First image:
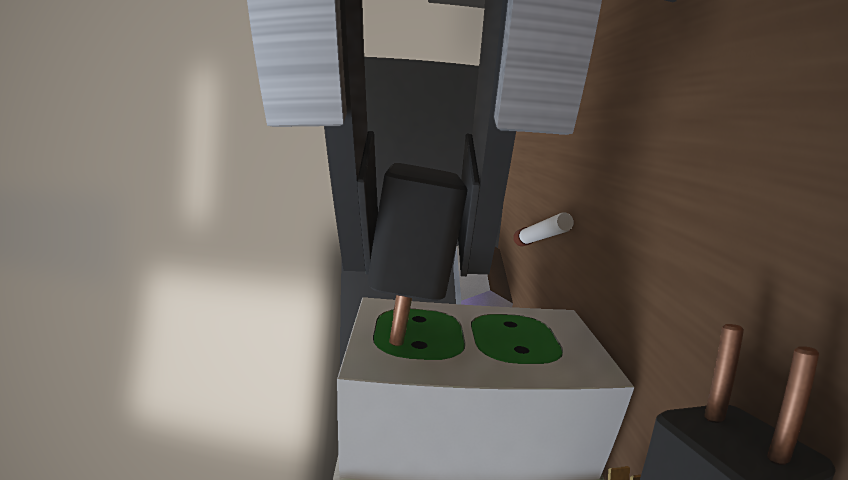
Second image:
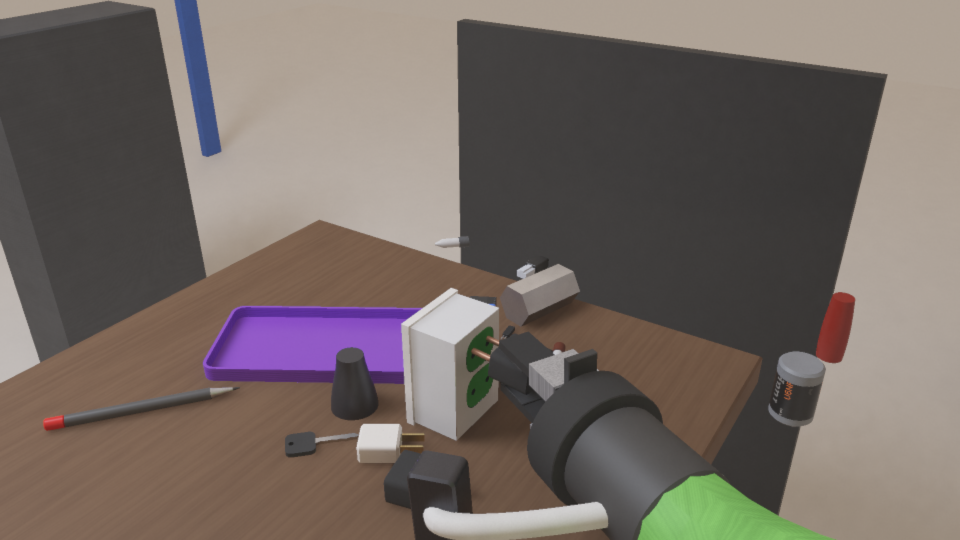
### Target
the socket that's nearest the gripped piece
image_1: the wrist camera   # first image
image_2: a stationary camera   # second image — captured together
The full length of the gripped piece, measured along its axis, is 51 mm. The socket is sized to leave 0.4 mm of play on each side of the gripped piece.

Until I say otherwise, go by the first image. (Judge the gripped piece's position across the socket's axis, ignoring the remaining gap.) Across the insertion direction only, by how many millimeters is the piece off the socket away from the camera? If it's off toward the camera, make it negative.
-3.7 mm

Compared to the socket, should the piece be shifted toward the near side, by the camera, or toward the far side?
Toward the far side, 3.7 mm.

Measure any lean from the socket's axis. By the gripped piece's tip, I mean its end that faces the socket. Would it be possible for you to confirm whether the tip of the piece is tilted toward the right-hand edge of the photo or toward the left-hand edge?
It is tilted toward the left-hand edge.

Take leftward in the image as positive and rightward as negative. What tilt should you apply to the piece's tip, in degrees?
-6°

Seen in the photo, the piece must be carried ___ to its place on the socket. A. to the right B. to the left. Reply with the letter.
A

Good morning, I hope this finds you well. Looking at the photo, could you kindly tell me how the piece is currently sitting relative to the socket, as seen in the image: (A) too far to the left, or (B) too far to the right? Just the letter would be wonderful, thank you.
A
